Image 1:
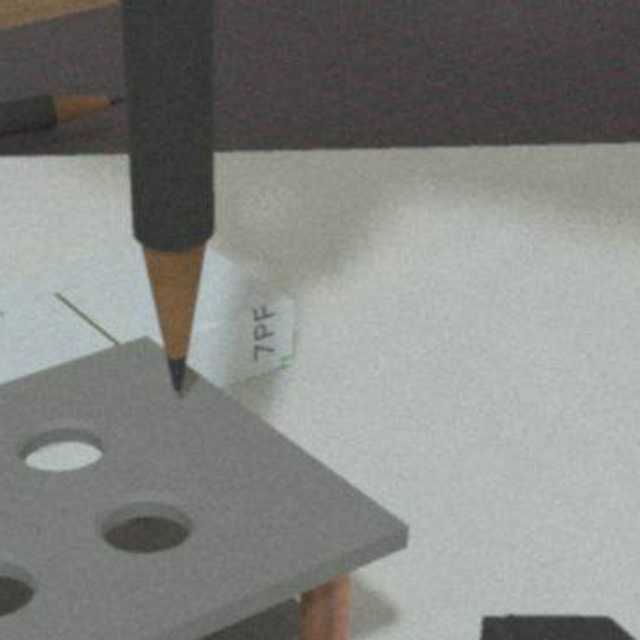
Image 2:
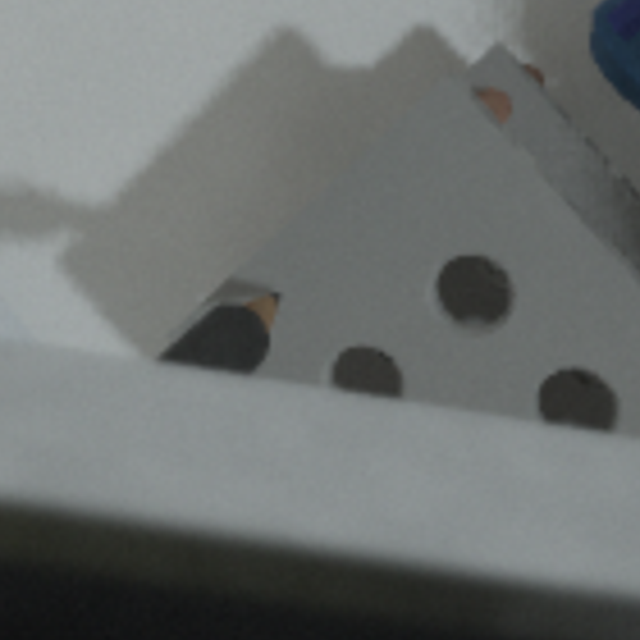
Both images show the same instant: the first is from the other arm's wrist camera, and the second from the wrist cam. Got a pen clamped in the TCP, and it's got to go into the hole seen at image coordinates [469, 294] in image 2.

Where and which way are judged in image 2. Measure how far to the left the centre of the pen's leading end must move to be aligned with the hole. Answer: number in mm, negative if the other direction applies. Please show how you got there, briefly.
Leading end at (277, 295), hole at (469, 294)
Gap along the axis ≈ 1.9 mm
Pushed straight in, it lands at (283, 291)
Its miss has a component of 186.1 px to the left
Scale that way ≈ 8.3 px/mm
Offset = 186.1 / 8.3 = 22.4 mm
Answer: -22.4
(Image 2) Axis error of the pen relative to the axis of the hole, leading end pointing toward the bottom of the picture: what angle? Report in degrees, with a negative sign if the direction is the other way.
+2
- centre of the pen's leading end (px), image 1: (177, 389)
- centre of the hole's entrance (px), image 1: (146, 521)
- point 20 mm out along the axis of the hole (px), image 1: (136, 341)
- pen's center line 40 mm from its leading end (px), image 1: (168, 34)
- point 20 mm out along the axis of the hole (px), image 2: (420, 345)
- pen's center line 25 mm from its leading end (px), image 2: (220, 352)
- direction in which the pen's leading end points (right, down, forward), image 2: [0.40, -0.32, 0.86]
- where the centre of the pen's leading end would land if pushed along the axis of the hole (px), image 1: (178, 404)
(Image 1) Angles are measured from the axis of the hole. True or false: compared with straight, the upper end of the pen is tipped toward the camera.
True
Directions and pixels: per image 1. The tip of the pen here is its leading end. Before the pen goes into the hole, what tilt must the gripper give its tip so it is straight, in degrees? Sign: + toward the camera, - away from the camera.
+6°
